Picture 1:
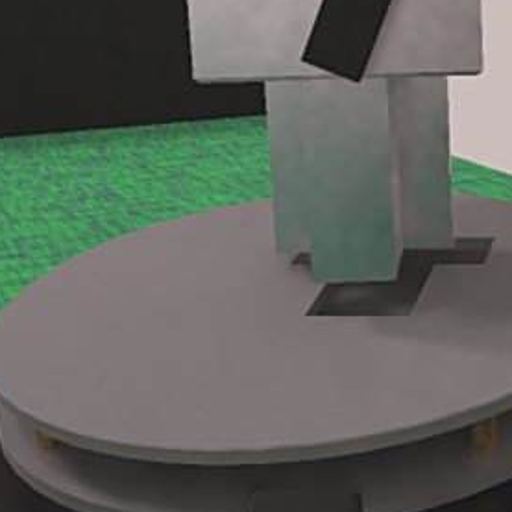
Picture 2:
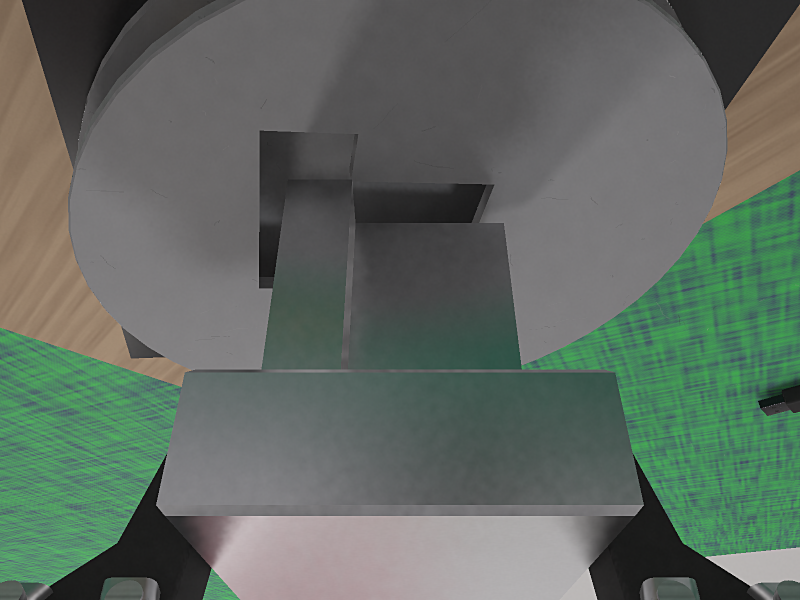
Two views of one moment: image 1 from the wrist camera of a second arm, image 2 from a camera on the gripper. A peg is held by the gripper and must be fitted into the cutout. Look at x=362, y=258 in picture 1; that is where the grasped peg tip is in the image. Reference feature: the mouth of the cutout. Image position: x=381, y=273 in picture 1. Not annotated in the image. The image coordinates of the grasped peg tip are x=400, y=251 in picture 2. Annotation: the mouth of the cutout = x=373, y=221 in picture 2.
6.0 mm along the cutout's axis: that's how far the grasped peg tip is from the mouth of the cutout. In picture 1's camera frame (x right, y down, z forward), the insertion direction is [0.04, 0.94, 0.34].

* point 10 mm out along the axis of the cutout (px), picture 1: x=377, y=234
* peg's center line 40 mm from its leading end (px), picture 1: x=353, y=86
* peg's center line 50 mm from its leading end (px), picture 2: x=400, y=480
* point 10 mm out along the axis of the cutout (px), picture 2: x=379, y=258
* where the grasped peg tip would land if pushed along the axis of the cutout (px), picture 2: x=396, y=230
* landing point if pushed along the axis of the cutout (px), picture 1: x=364, y=282
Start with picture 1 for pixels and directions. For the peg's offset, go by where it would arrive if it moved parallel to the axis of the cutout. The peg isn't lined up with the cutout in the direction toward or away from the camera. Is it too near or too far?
Too near
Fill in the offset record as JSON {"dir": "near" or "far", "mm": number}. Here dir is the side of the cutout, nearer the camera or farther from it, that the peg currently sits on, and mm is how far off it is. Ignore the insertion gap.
{"dir": "near", "mm": 4.5}
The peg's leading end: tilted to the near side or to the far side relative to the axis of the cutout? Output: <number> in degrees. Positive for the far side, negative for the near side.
-8
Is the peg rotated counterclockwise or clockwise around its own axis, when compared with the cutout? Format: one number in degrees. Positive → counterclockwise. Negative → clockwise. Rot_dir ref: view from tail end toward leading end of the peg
10
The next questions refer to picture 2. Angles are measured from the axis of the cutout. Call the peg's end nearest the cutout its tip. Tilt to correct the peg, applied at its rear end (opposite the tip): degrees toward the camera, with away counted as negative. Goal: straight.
-2°
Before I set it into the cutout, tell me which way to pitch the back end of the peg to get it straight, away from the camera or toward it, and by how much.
Away from the camera by 2°
